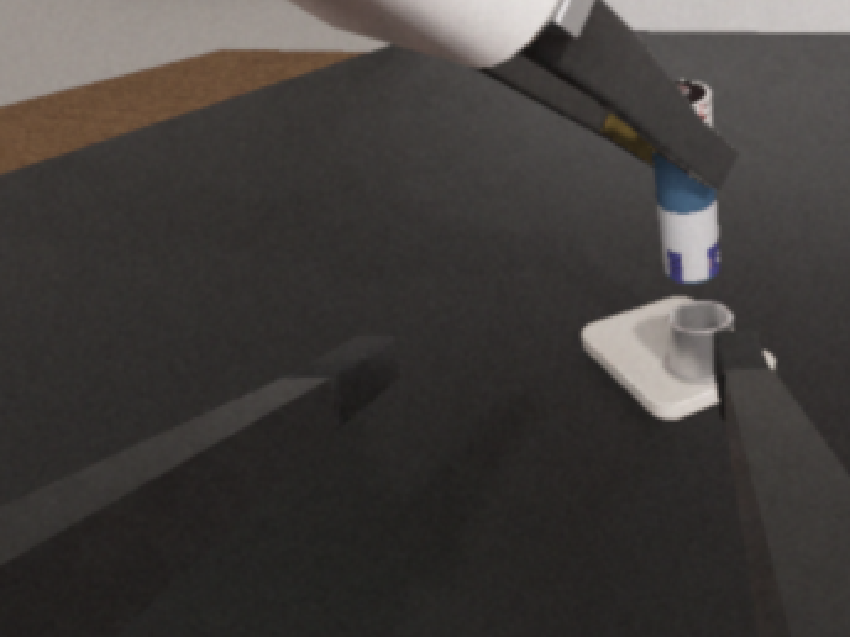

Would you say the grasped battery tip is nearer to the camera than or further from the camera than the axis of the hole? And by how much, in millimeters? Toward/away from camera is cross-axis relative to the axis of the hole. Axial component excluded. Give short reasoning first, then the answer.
Bottom at (692, 267), hole at (699, 315)
Gap along the axis ≈ 19.0 mm
Pushed straight in, it lands at (693, 311)
Its miss has a component of 4.8 px further from the camera
Scale that way ≈ 1.23 px/mm
Offset = 4.8 / 1.23 = 3.9 mm
Answer: further, 3.9 mm
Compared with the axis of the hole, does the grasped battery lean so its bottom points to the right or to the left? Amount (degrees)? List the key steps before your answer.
Bottom at (692, 267)
30 mm back along its center line: (686, 200)
If it were straight, that would be at (690, 193)
The difference has a component of 3.6 px to the left
At about 2.77 px/mm, that's 3.6 / 2.77 = 1.3 mm
Its top leans asin(1.3 / 30) = 2° that way, so its bottom points to the right
Answer: right, 2°
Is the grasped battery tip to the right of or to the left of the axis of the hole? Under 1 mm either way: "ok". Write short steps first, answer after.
Bottom at (692, 267), hole at (699, 315)
Gap along the axis ≈ 19.0 mm
Pushed straight in, it lands at (693, 311)
Its miss has a component of 6.1 px to the left
Scale that way ≈ 2.53 px/mm
Offset = 6.1 / 2.53 = 2.4 mm
Answer: left
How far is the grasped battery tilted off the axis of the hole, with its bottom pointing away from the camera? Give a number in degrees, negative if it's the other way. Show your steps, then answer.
If it were straight, the grasped battery would be seen about 64° from end-on
It's seen about 53° from end-on
Its top leans 64 - 53 = 11° nearer to the camera, so its bottom points further from the camera
Answer: +11
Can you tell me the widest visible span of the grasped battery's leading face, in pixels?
54 px
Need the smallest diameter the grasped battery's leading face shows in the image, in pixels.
32 px
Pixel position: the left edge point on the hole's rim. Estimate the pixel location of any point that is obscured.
(671, 316)
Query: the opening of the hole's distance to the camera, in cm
29.9 cm
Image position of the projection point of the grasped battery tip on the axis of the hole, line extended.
(698, 272)
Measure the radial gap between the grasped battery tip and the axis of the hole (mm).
4.6 mm
